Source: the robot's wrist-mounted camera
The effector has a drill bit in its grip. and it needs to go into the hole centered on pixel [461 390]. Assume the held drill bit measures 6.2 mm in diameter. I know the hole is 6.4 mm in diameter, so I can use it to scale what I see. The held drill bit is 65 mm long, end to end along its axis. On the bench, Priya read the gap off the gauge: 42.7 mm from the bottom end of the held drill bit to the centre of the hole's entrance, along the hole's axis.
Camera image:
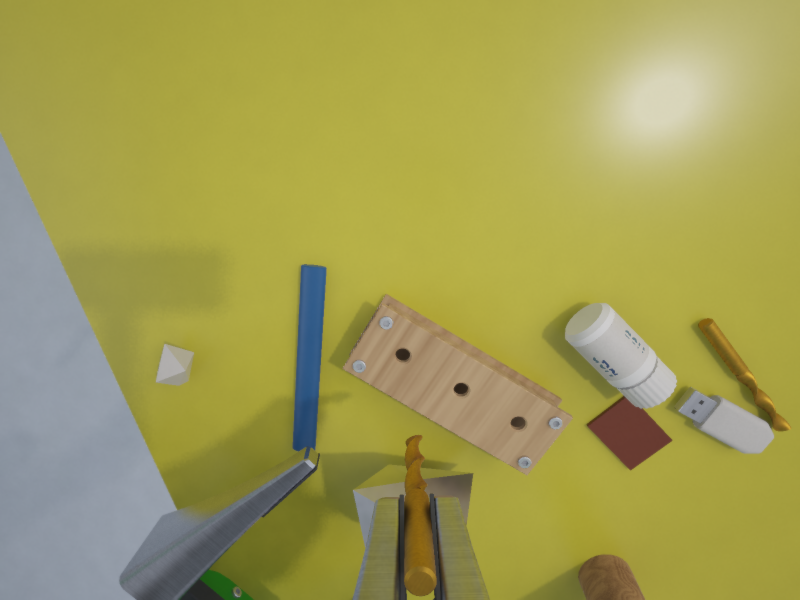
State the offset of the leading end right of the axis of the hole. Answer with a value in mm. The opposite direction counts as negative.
-18
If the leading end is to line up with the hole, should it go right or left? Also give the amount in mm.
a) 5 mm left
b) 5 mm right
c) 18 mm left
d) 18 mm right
d
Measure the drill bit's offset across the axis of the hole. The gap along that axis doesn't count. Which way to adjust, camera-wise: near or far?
Far.
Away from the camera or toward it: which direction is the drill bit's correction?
Away from the camera.
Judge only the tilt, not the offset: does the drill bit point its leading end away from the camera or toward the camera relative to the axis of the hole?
away
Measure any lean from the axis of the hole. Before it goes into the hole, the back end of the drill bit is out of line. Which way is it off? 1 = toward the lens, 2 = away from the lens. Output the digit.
1
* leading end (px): (414, 439)
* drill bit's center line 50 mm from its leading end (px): (418, 533)
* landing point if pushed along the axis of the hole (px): (417, 384)
